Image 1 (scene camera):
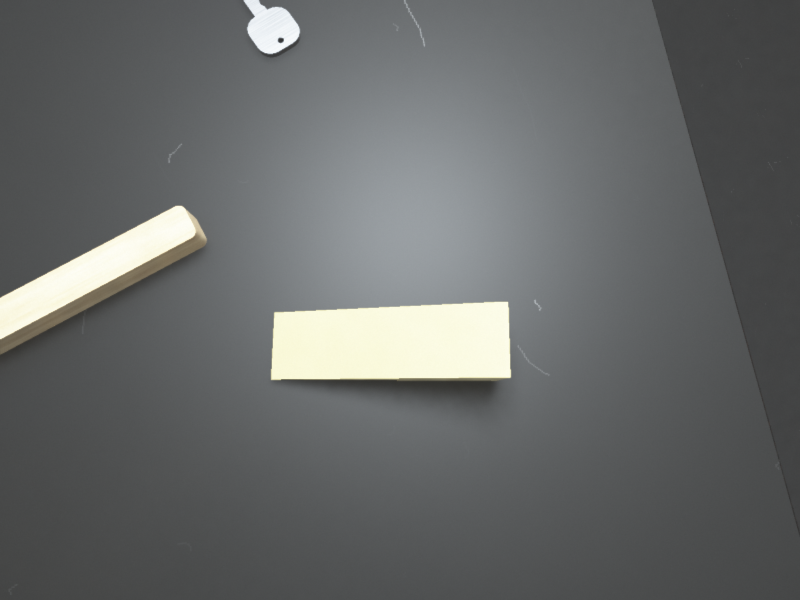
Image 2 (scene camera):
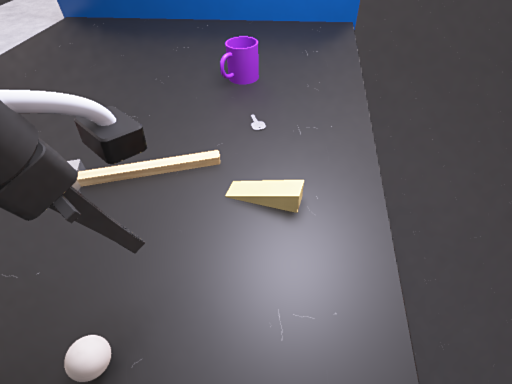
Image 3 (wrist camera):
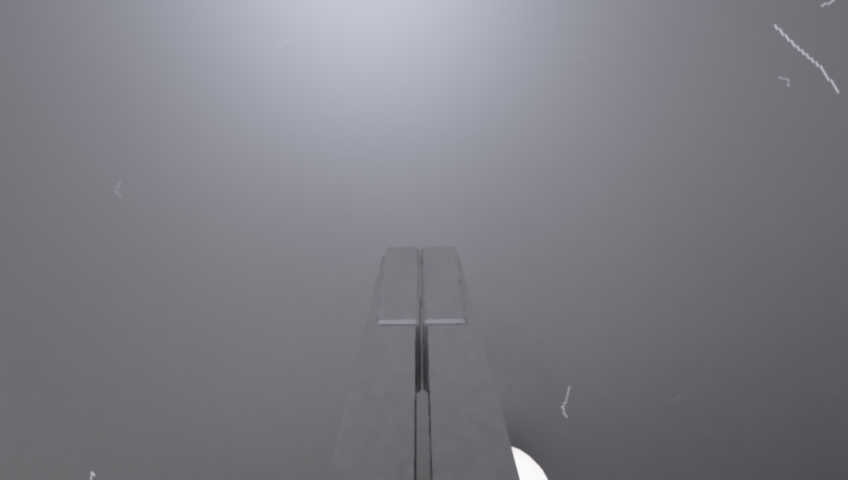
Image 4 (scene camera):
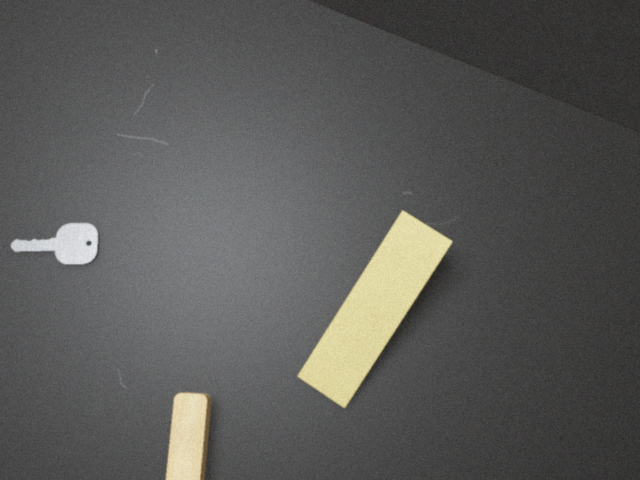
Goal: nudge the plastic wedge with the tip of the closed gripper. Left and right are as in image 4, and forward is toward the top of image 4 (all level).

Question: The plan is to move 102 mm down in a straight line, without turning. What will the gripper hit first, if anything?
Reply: The table
